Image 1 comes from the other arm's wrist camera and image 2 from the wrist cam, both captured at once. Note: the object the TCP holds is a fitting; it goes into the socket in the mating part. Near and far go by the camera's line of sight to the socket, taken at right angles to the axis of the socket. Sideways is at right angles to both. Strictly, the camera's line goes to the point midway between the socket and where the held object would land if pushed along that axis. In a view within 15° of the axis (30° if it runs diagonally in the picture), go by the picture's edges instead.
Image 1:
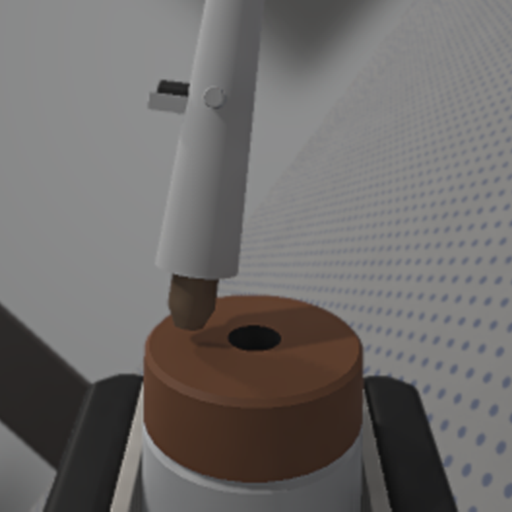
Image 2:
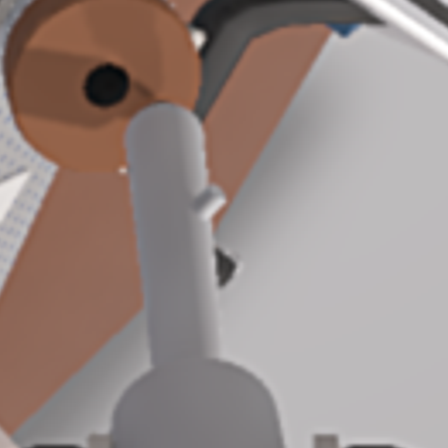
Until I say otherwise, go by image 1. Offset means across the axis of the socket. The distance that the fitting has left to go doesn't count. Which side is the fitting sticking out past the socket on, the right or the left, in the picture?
left
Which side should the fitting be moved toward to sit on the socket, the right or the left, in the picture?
right
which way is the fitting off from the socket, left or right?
left
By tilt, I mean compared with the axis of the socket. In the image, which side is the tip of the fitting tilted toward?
Left
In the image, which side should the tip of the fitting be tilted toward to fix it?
Right
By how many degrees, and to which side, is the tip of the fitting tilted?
7° to the left
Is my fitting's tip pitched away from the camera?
No.
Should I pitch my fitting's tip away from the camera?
Yes.
